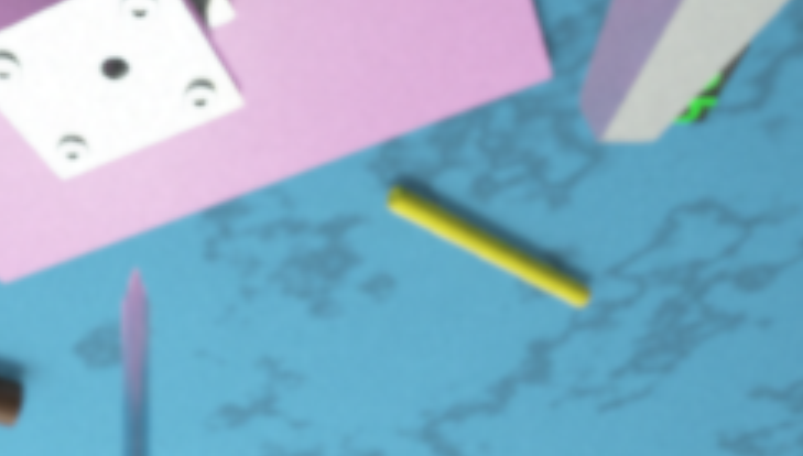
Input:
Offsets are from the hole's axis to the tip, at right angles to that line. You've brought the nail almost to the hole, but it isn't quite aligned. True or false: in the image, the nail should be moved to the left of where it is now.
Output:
True
